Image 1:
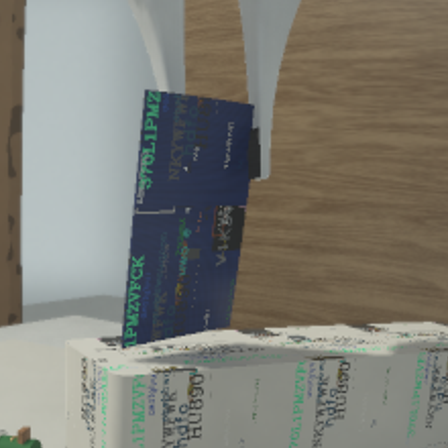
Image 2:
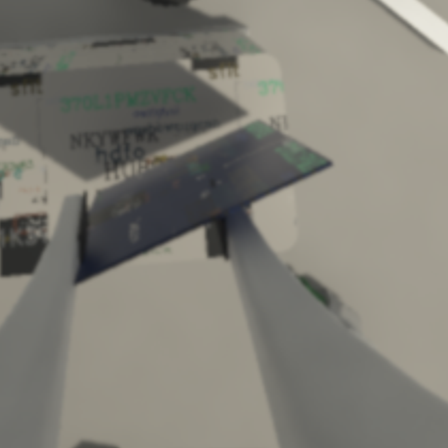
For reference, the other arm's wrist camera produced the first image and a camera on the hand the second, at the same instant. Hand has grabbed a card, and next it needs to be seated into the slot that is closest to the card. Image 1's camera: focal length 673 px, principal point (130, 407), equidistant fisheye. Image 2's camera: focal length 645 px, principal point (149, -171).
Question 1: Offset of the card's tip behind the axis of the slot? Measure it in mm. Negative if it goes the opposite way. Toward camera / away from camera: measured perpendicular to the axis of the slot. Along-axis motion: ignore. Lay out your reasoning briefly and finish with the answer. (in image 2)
Image 2: tip at (179, 156), slot at (182, 185)
Image 1: tip at (178, 336), slot at (165, 345)
Let g be the gap along the axis, d the offset away from image 2's camera, and s the offset to the right in image 2
s ≈ 0.8 mm
In image 2 it looks -7.8 mm out along the axis: 0.32 g + 0.95 d - 0.01 s = -7.8
In image 1 it looks 3.4 mm out along the axis: 0.98 g + 0.18 d - 0.12 s = 3.4
Solving: g = 5.4 mm, d = -10.0 mm
Final answer: -10.0
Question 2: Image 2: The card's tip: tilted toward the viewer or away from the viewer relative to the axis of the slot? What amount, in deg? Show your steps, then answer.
Tip at (179, 156)
50 mm back along its center line: (188, 187)
If it were straight, that would be at (194, 225)
The difference has a component of 37.1 px toward the viewer
At about 4.68 px/mm, that's 37.1 / 4.68 = 7.9 mm
Its rear end leans asin(7.9 / 50) = 9° that way, so its tip points away from the viewer
Final answer: away, 9 deg
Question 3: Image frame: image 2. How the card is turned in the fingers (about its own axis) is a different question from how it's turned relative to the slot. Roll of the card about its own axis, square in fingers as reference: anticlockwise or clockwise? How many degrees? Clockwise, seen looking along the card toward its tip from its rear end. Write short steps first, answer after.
Across its tip, its midline runs from (101, 191) to (255, 122)
Square in the fingers, that would run from (96, 163) to (262, 149)
So it's rolled about 17° anticlockwise
Final answer: anticlockwise, 17 deg
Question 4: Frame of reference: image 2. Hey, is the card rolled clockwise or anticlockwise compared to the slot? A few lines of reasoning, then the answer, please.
Across its tip, its midline runs from (101, 191) to (255, 122)
Matched to the slot, that would run from (96, 163) to (262, 149)
So it's rolled about 18° anticlockwise
Final answer: anticlockwise
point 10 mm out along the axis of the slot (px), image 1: (166, 319)
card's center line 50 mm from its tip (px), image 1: (195, 200)
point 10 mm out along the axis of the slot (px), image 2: (185, 197)
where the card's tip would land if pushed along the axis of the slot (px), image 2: (178, 150)
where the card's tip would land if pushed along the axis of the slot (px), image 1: (178, 351)
